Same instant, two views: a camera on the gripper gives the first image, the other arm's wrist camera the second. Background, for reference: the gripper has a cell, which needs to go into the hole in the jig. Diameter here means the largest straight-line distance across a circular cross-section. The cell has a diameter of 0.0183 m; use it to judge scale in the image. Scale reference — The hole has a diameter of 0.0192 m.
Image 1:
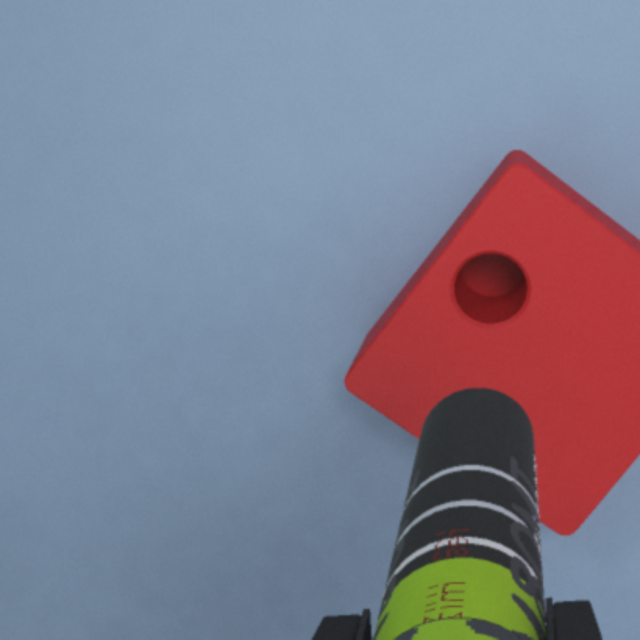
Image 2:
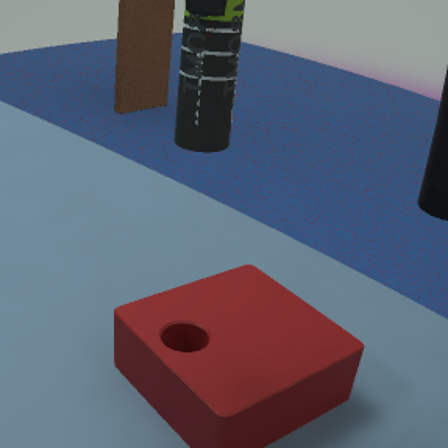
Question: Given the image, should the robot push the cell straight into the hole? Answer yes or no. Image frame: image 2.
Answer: Yes. It's lined up and straight, so slide it straight in.
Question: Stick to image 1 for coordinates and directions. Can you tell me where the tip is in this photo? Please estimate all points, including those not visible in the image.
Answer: [477, 439]
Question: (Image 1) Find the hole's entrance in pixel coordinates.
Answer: [490, 289]
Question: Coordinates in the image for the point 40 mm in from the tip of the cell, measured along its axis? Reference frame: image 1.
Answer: [462, 616]
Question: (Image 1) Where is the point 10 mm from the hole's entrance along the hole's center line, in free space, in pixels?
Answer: [489, 302]
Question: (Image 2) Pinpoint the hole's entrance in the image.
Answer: [185, 335]
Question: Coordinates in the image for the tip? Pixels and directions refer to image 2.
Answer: [201, 143]
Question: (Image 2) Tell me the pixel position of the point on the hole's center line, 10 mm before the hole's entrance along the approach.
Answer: [186, 315]
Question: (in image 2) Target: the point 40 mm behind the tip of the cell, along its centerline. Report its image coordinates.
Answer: [212, 25]
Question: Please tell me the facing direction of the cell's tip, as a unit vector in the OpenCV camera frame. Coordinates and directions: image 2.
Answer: [-0.10, 0.82, 0.56]
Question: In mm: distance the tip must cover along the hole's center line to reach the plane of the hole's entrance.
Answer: 79 mm
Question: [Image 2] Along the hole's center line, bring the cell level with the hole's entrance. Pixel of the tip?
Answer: [185, 335]
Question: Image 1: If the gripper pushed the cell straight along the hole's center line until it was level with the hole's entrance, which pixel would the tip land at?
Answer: [490, 290]
